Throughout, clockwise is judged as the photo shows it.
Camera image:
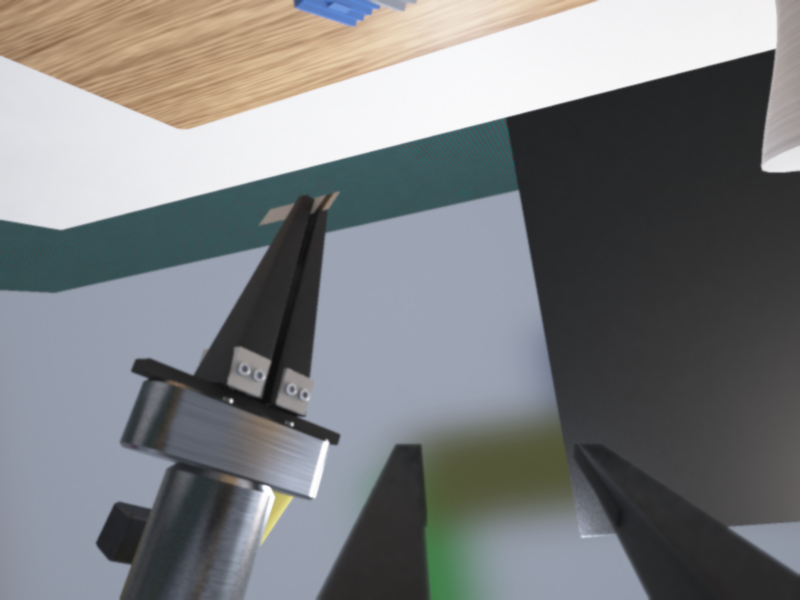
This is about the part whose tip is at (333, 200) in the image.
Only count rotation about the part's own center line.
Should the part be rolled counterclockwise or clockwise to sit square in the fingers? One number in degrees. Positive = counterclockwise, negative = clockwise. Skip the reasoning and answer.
16
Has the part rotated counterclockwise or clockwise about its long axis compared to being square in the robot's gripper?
Clockwise
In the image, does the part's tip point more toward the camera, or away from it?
Toward
